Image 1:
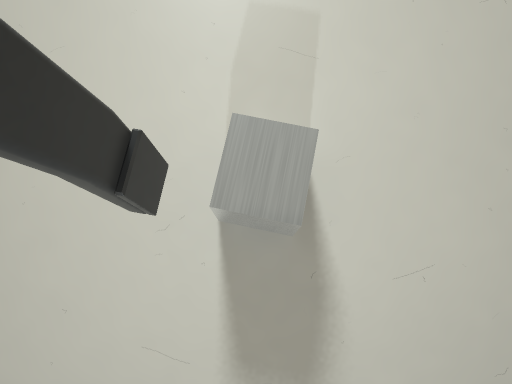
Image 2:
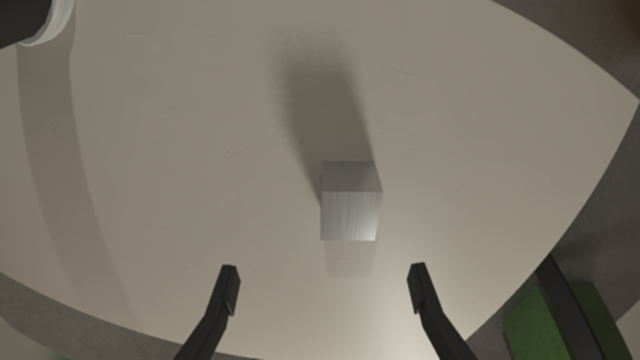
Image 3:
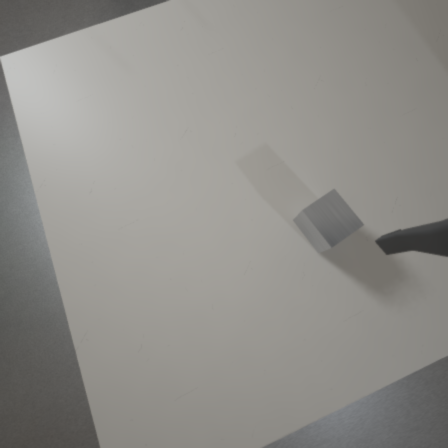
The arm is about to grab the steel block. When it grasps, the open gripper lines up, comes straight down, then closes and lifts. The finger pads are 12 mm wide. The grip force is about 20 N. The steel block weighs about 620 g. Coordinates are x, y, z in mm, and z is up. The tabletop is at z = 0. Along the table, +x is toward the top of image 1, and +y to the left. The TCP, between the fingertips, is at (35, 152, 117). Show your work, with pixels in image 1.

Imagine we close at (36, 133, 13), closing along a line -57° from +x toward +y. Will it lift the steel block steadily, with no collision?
Open fingertips: (262, 294) and (389, 209)
Their height above the table: 13 mm
Way in: clear.
Between the pads: nothing. They close 10 mm to the side of it.
Answer: No
